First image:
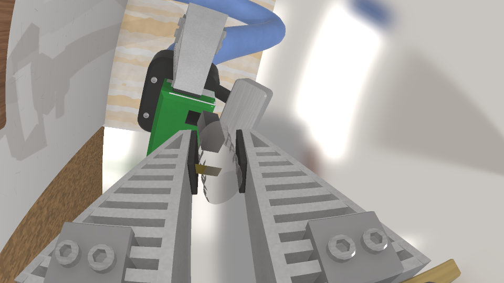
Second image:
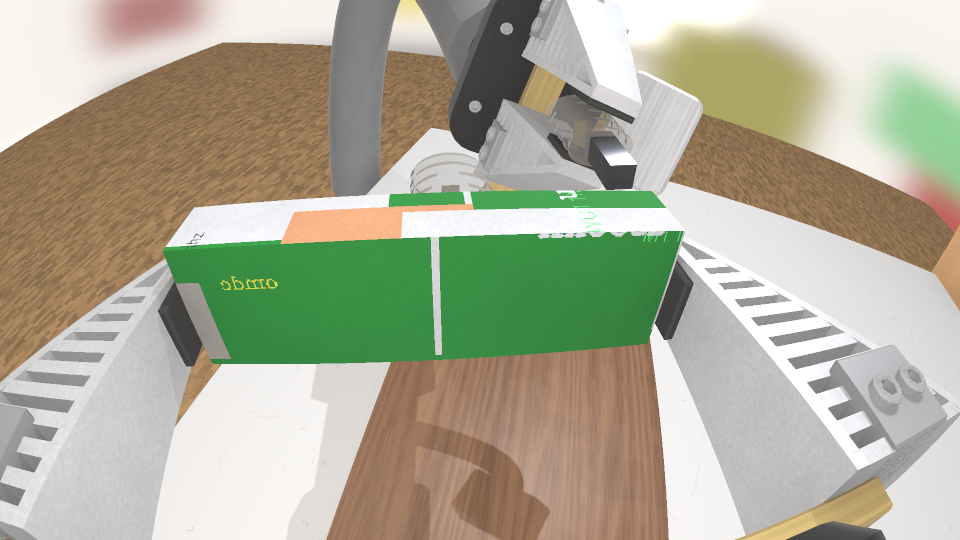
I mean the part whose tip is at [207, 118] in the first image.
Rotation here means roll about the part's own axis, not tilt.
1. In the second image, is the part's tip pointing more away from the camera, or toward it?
toward

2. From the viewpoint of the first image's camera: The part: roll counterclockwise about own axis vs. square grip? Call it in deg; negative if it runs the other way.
-24

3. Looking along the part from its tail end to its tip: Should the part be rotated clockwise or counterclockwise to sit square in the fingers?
counterclockwise
